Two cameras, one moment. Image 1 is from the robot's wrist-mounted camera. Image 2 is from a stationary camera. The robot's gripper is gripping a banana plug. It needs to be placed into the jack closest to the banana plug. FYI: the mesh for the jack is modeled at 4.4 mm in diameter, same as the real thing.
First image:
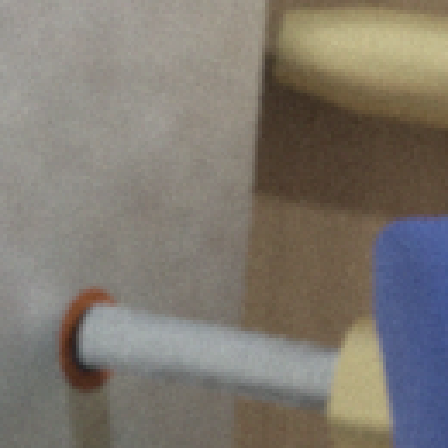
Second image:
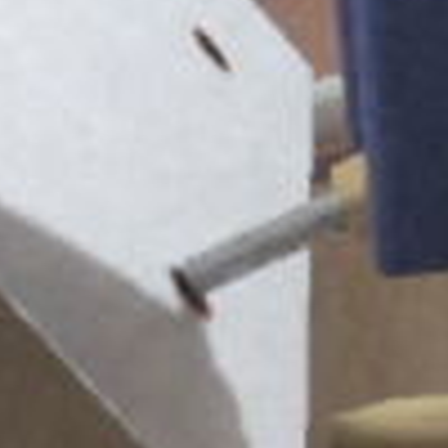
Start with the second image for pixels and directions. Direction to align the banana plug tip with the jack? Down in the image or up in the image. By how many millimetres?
1 mm down

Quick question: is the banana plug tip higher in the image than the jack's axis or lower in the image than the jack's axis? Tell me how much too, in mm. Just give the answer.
1 mm higher
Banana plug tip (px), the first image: (86, 333)
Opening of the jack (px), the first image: (90, 340)
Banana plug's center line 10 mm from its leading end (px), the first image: (230, 361)
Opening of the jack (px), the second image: (190, 293)
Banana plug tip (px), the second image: (187, 280)
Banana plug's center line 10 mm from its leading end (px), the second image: (277, 239)
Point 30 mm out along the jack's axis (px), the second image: (431, 107)
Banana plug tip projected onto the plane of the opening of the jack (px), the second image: (183, 283)
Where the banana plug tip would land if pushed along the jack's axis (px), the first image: (80, 332)

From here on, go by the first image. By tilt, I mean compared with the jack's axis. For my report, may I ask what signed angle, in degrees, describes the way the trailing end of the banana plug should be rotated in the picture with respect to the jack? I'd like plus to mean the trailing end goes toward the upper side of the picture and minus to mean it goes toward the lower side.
+4°

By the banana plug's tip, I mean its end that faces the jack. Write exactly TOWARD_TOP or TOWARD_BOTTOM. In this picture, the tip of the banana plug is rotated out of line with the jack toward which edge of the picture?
TOWARD_TOP
